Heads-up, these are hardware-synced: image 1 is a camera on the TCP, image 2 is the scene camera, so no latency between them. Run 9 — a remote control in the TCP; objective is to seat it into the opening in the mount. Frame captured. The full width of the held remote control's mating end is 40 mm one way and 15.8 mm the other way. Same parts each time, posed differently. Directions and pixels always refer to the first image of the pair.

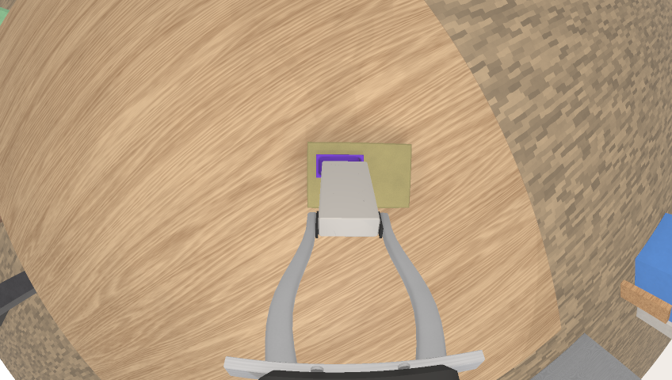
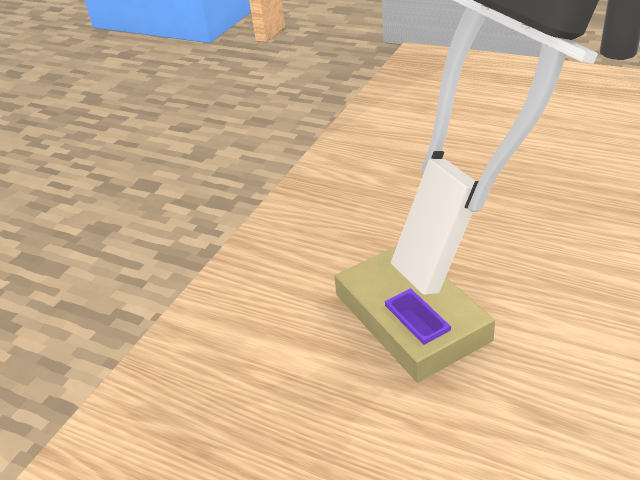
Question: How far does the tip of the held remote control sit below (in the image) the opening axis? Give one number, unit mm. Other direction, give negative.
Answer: -0.1
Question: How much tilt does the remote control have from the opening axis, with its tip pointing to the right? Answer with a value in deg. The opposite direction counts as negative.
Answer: +1
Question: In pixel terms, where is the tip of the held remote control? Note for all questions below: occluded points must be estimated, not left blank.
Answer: (344, 168)
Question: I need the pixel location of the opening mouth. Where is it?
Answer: (339, 166)
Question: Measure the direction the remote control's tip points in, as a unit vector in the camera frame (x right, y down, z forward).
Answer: [-0.01, -0.53, 0.85]

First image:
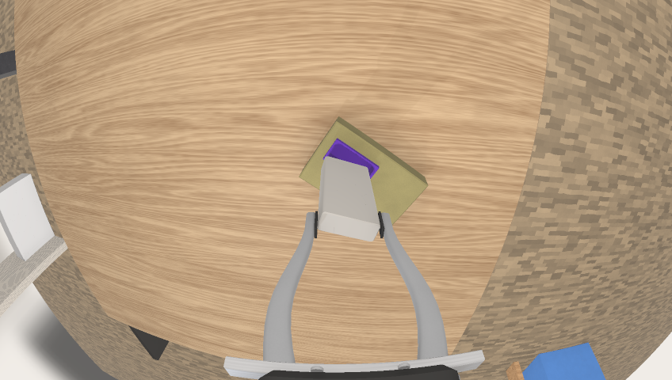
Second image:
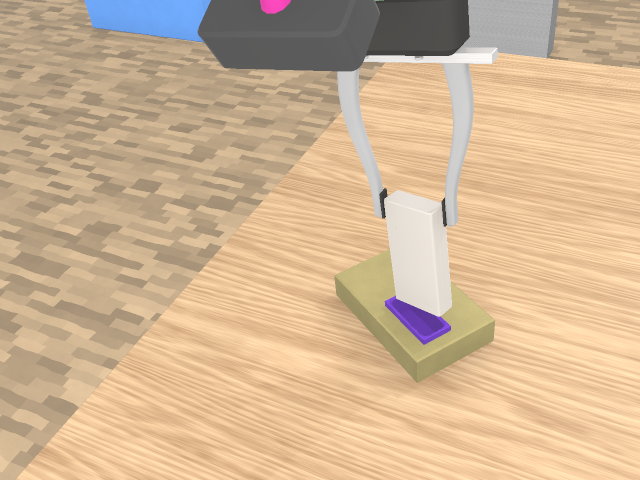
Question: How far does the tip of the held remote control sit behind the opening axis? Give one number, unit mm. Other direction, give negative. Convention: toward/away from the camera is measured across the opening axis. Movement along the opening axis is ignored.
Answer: +1.3
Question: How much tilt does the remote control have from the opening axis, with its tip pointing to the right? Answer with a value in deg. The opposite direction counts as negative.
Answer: -7
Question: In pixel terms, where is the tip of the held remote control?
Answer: (344, 168)
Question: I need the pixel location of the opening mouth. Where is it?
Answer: (350, 163)
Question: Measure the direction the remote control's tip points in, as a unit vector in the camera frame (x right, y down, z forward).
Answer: [-0.01, -0.53, 0.85]

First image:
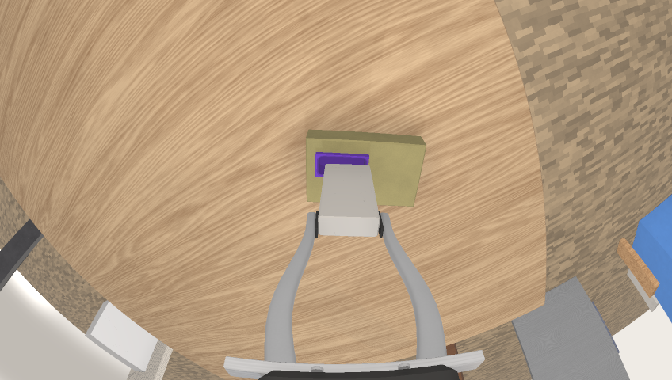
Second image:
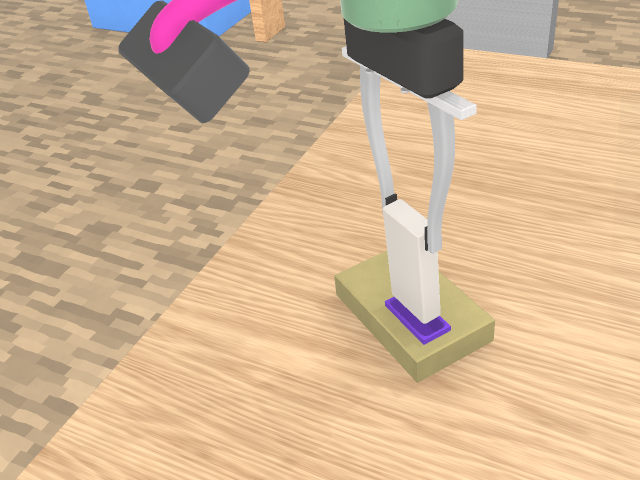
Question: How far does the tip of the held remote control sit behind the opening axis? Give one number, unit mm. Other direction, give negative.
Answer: +3.1
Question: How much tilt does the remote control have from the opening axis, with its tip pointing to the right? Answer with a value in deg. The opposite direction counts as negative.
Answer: 0
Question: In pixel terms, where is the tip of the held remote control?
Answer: (347, 171)
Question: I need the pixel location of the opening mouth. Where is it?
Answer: (341, 167)
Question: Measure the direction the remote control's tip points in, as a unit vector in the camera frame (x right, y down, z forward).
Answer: [0.02, -0.49, 0.87]

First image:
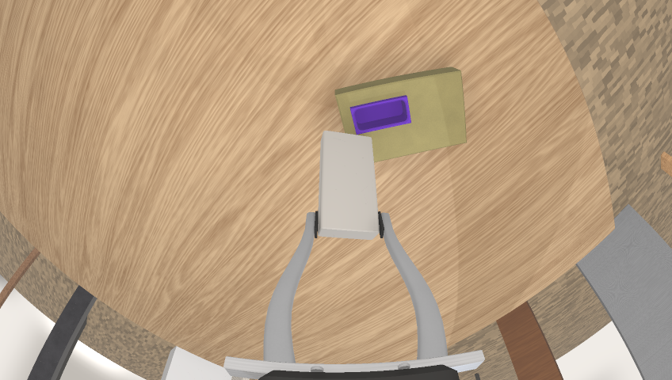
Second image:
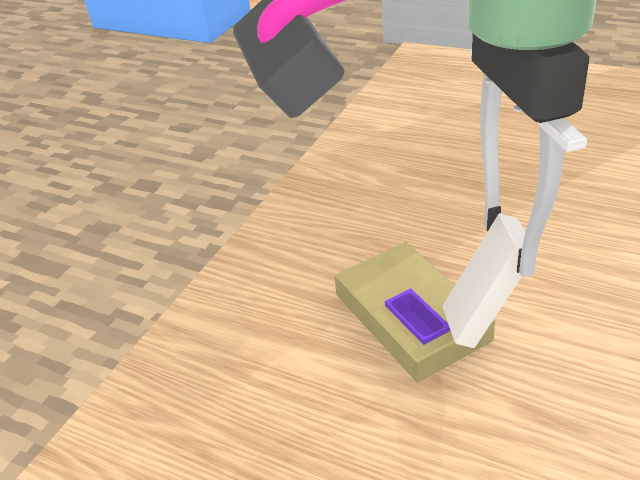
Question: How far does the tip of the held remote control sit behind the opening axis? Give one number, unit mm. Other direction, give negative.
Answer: +8.5
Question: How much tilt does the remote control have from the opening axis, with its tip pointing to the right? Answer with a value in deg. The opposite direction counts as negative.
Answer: +9
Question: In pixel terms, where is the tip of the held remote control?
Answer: (346, 139)
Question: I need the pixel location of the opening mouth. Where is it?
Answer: (381, 115)
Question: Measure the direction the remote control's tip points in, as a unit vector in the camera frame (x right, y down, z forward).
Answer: [0.00, -0.87, 0.50]
